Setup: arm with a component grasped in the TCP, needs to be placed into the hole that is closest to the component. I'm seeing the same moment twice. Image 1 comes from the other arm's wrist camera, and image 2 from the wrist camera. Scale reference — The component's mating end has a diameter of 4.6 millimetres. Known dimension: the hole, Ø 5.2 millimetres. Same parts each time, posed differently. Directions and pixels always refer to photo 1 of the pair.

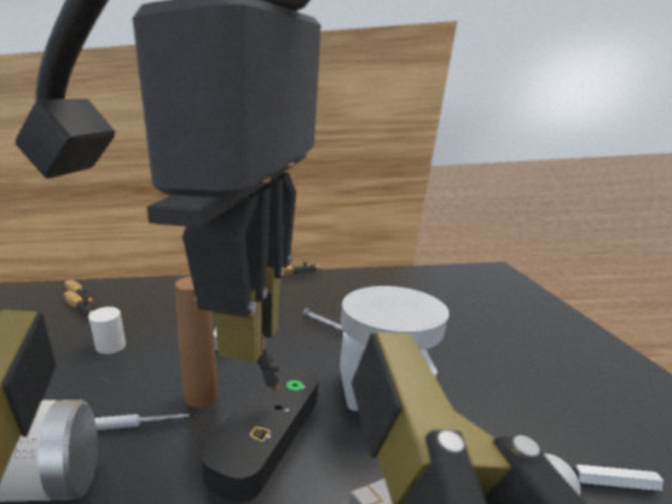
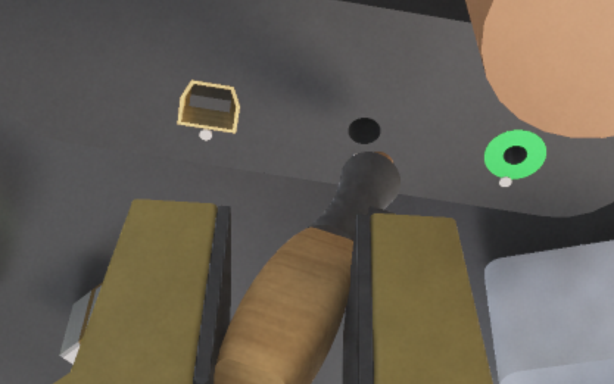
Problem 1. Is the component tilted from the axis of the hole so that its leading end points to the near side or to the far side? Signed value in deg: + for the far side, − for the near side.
11
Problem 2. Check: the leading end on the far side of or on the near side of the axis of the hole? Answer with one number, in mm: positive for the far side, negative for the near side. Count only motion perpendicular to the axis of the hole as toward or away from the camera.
2.6
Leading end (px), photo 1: (275, 388)
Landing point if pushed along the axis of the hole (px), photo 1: (275, 404)

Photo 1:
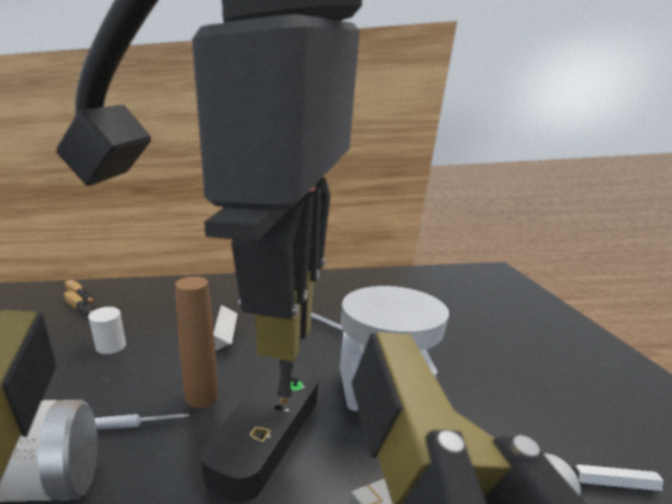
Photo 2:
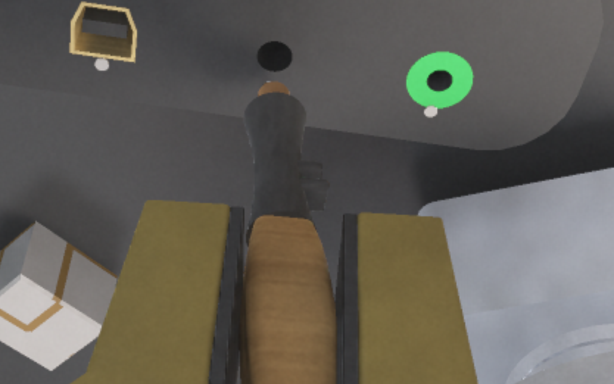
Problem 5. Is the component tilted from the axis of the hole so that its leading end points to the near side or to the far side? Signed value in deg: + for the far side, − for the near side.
-3
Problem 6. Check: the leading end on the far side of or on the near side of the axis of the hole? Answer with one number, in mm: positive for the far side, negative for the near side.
-0.8
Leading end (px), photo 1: (284, 402)
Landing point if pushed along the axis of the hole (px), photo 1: (283, 408)
